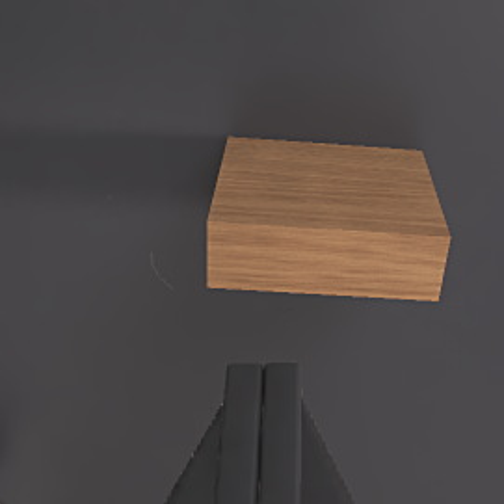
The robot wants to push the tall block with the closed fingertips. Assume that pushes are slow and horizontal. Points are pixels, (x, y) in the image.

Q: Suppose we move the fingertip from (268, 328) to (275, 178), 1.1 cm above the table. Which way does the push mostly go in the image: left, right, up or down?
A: up

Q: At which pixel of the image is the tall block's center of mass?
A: (325, 212)

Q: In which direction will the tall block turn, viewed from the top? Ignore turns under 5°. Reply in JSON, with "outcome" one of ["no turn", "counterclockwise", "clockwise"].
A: {"outcome": "clockwise"}
